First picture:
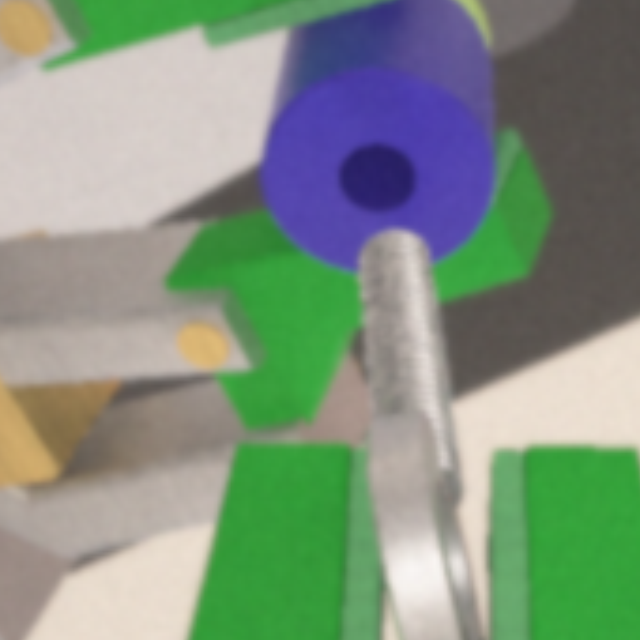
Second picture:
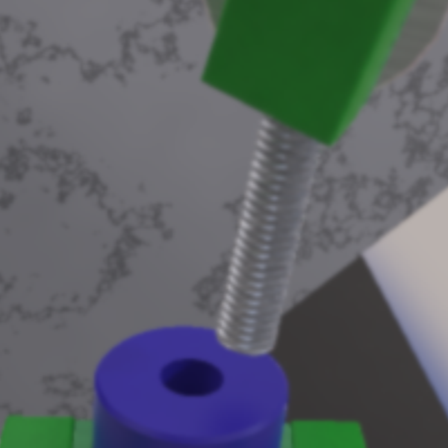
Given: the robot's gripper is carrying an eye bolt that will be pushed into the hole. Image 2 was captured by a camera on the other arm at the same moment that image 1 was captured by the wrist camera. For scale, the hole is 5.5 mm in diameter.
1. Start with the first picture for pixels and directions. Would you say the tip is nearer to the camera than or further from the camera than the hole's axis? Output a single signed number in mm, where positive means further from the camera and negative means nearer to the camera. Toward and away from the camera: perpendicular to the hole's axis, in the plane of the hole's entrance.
4
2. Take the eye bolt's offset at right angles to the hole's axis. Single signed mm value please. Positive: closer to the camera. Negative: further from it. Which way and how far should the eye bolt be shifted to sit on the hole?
4
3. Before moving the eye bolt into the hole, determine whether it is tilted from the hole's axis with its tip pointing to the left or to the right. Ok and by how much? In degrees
left, 6°
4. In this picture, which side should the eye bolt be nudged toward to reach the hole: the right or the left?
It should be nudged toward the left.
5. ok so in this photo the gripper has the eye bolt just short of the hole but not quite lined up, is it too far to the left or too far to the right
too far to the right
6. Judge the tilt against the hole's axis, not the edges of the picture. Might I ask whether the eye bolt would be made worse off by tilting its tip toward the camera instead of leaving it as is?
Yes
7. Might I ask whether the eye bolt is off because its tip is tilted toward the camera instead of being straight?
Yes
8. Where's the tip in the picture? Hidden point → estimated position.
[393, 258]
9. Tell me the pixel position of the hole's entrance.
[377, 178]
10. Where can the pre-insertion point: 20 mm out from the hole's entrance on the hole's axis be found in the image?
[364, 341]
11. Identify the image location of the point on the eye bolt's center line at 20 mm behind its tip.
[417, 454]
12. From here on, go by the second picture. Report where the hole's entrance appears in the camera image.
[191, 377]
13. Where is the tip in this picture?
[244, 340]
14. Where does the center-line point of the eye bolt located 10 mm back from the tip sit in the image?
[269, 229]
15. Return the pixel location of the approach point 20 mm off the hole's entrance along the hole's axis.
[209, 156]
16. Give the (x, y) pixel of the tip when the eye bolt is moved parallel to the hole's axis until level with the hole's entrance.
[239, 382]
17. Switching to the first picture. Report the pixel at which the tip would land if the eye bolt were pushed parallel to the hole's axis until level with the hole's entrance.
[395, 226]
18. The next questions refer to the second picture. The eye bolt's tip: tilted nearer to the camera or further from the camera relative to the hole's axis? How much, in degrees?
nearer, 4°
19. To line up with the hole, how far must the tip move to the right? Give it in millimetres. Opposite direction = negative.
-4
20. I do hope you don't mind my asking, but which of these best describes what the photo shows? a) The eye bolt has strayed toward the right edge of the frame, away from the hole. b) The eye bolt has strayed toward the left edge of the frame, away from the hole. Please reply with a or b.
a
